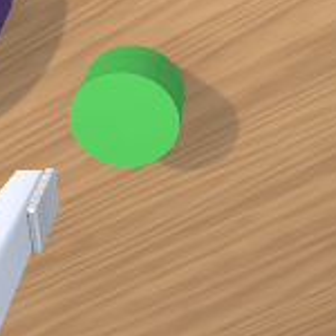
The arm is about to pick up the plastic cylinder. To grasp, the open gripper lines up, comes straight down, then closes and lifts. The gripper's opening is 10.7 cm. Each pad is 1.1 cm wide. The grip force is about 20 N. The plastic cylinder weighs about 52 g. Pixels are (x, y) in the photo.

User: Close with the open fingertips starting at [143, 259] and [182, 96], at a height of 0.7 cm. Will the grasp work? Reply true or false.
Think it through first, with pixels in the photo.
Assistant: Way in: a finger hits the plastic cylinder at [179, 119].
Answer: false
